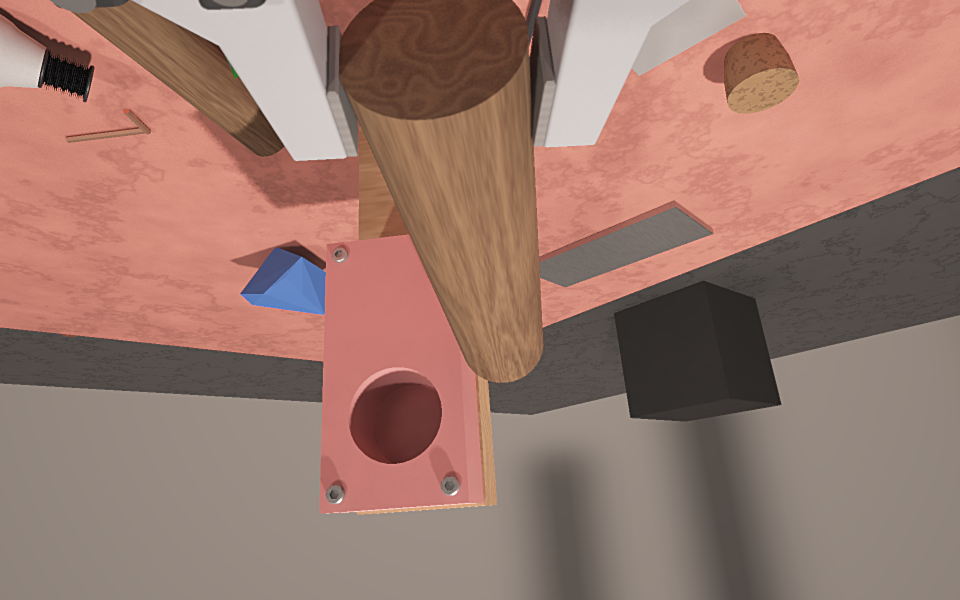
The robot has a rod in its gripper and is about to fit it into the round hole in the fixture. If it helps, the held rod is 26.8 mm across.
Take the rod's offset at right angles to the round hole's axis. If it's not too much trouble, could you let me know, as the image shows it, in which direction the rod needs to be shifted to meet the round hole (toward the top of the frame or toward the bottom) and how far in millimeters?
Toward the bottom of the frame, 21.8 mm

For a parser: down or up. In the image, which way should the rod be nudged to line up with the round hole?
down

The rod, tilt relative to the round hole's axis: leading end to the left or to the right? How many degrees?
0°

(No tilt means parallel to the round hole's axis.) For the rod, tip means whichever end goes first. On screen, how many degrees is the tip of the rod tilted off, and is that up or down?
5°, down

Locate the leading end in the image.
x=502, y=343

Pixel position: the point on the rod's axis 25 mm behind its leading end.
x=495, y=313

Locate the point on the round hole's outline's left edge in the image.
x=348, y=415

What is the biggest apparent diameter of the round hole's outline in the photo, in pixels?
99

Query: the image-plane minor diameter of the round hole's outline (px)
91

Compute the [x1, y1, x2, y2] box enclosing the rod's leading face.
[462, 306, 543, 382]

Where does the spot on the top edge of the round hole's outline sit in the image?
x=397, y=367

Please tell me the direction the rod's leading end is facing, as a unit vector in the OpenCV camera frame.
[0.12, 0.41, 0.90]

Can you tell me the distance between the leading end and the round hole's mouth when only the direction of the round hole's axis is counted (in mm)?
4.9

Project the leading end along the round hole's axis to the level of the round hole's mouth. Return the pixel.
x=503, y=347

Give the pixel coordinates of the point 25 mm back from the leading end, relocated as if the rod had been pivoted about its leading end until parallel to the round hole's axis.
x=495, y=320
